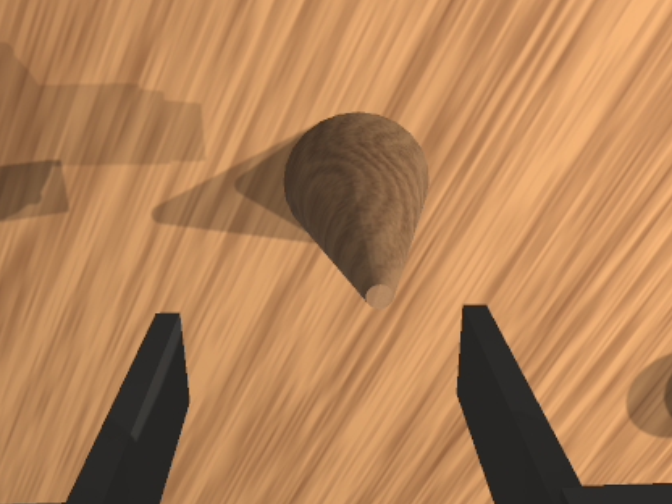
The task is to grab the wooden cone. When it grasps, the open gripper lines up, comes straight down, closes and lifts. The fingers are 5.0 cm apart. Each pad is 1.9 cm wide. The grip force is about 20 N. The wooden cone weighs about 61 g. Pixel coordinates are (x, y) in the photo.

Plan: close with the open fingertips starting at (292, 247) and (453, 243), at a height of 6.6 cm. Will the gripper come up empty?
No
